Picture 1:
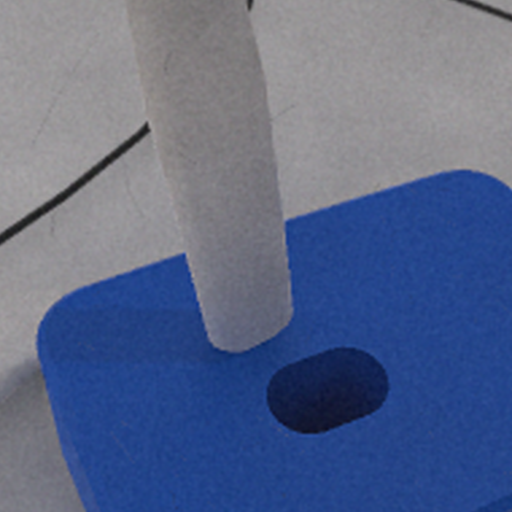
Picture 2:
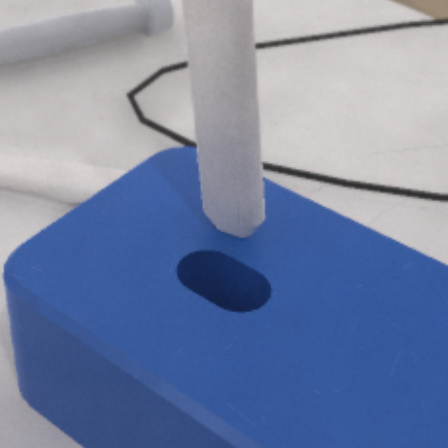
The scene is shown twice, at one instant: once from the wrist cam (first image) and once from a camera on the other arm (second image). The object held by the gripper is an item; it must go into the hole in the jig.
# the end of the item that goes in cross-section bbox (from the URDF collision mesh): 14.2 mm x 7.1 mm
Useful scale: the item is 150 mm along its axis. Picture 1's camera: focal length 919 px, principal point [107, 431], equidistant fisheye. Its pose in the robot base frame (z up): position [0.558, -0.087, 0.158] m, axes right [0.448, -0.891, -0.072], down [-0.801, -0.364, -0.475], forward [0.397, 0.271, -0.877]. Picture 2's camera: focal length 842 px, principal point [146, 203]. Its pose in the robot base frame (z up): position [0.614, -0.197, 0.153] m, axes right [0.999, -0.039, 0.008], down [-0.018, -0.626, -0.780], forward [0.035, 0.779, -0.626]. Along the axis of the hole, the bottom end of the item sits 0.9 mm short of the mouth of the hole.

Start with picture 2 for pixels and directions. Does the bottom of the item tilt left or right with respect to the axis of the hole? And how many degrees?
Right, 8.3 degrees
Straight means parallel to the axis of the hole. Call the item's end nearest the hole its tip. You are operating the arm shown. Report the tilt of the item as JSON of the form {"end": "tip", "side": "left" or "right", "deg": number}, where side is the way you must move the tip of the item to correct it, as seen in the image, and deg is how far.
{"end": "tip", "side": "left", "deg": 8.3}
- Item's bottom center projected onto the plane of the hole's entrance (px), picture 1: [252, 337]
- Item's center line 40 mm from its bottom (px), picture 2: [220, 52]
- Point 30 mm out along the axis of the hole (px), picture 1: [358, 269]
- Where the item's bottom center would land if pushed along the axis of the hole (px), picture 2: [234, 231]
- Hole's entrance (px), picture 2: [223, 279]
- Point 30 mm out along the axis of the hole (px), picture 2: [234, 156]
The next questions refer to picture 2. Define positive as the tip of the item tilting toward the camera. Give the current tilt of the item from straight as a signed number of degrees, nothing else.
5.1
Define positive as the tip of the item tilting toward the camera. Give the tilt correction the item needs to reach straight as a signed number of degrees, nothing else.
-5.1
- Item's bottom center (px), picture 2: [235, 228]
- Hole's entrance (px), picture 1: [328, 389]
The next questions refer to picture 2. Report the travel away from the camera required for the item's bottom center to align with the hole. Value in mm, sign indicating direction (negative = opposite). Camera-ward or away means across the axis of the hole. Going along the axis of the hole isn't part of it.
-15
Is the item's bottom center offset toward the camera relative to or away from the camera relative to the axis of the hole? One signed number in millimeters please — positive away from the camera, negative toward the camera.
+15
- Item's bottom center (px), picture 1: [252, 334]
